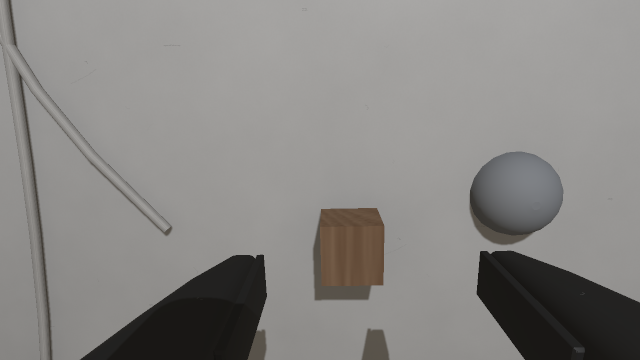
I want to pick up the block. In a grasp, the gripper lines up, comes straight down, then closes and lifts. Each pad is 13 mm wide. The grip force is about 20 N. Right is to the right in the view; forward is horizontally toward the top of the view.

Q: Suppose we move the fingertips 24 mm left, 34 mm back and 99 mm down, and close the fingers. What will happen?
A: A finger hits the block on the way in.
